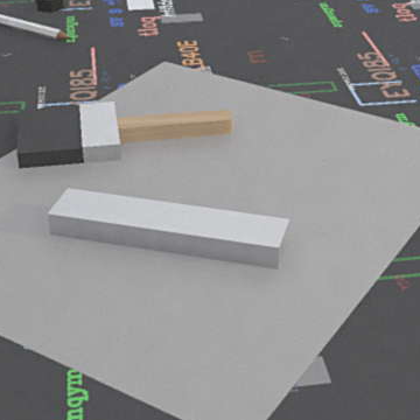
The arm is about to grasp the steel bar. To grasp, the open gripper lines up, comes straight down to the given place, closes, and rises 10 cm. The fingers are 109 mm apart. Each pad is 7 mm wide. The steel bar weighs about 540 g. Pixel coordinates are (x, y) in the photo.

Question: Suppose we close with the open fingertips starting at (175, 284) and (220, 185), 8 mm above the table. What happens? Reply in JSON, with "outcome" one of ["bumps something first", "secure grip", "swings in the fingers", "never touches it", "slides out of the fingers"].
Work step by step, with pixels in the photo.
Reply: Way in: clear.
The fingers overlap it by 8 mm from their tips.
Width at the pads: 30 mm
Once gripped, the pads press on it head-on.
Weight: about 540 g
Center of mass: (168, 227), 19 mm horizontally from the middle of where it's gripped
The pads can hold that.
Answer: {"outcome": "secure grip"}
